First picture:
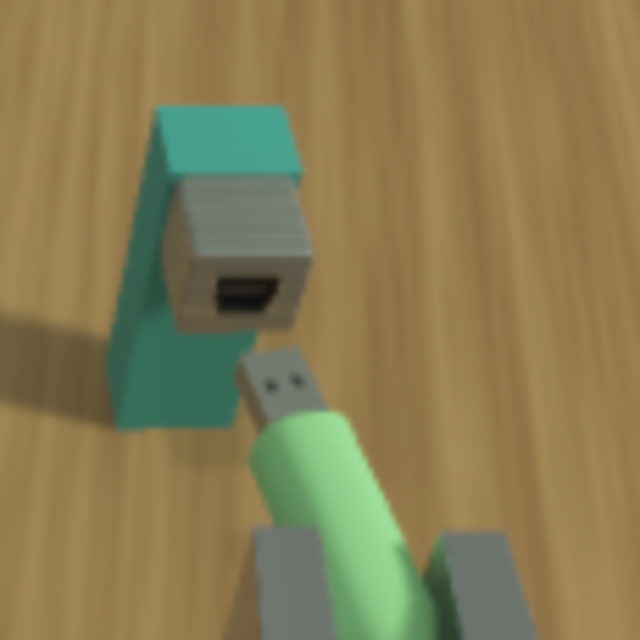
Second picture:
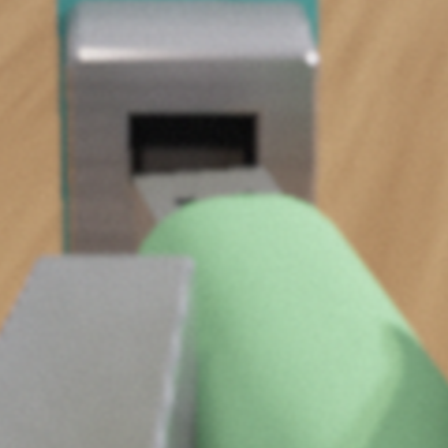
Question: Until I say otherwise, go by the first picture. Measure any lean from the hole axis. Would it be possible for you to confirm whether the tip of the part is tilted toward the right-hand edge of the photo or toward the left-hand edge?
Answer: It is tilted toward the left-hand edge.
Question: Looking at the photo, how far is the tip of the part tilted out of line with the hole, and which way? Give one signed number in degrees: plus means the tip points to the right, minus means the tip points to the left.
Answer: -8°
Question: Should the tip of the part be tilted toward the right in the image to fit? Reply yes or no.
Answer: yes
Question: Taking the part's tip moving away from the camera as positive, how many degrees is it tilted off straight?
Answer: -3°
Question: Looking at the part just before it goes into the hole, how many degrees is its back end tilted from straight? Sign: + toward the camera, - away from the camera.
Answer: -3°
